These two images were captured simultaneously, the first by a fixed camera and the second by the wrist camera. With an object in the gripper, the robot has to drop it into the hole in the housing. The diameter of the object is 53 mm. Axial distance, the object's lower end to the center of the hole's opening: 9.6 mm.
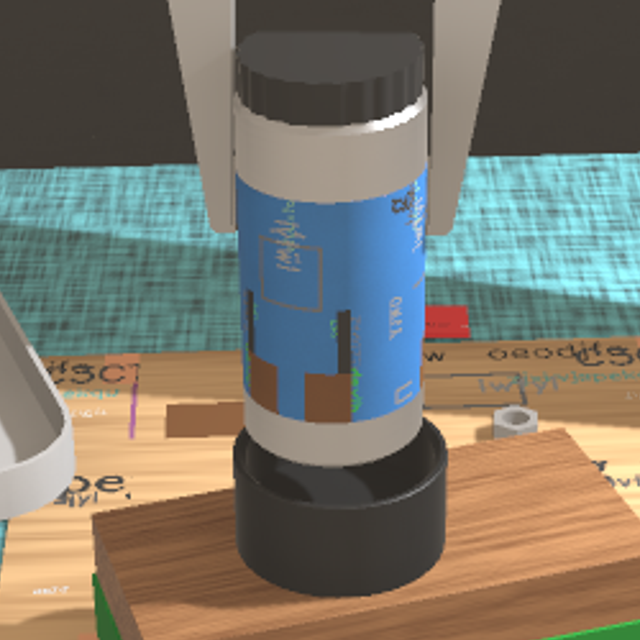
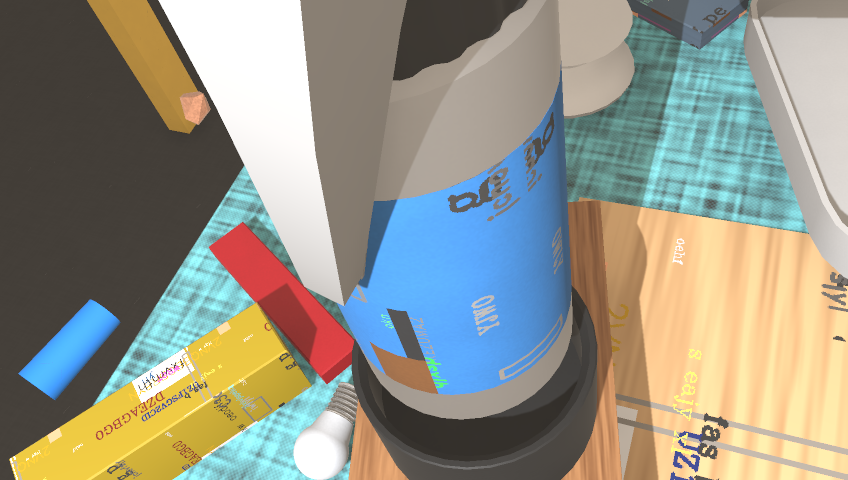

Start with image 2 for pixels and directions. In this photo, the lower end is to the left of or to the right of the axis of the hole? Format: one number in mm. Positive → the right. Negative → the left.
0

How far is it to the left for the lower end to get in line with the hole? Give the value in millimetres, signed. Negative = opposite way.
0

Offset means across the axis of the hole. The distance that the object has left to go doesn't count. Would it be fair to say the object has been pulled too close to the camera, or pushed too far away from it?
pushed

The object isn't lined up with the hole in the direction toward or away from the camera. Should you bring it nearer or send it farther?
Nearer

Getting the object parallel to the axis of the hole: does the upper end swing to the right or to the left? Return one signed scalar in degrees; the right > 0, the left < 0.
0
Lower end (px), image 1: [333, 422]
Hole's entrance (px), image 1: [339, 448]
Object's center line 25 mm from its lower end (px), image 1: [332, 350]
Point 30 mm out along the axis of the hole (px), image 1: [338, 362]
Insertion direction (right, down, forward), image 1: [0.06, 0.85, 0.52]
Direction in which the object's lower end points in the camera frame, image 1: [0.06, 0.85, 0.52]
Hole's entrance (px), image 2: [471, 347]
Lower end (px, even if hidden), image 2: [466, 323]
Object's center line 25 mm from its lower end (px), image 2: [452, 269]
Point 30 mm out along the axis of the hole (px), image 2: [454, 287]
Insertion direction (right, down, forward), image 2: [0.17, 0.57, 0.80]
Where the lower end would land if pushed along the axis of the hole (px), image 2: [471, 340]
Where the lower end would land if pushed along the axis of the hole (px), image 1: [333, 449]

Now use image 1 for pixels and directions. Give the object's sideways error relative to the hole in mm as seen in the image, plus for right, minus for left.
-2 mm

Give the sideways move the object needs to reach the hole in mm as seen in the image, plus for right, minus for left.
+2 mm
